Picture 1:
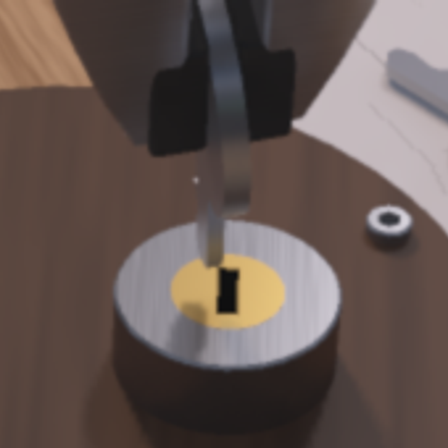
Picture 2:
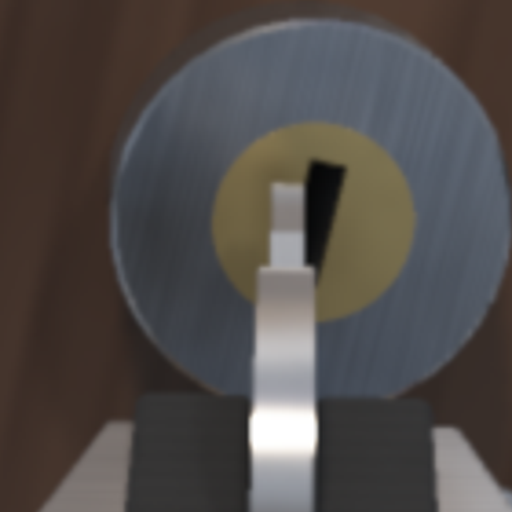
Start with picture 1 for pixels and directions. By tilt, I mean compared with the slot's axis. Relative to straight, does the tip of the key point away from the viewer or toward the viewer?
away

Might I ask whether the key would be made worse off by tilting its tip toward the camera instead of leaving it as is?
No

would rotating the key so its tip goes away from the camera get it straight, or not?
no

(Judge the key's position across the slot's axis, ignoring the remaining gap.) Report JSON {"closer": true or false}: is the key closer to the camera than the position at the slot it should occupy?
{"closer": false}

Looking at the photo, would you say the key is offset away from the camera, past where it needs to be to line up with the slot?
Yes

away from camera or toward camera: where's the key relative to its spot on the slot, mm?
away from camera, 2.0 mm

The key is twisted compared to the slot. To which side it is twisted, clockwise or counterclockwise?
Counterclockwise

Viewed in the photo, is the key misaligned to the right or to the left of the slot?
Left

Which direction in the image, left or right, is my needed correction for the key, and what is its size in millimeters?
Right, 2.8 mm

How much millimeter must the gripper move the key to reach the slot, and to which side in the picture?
2.8 mm to the right
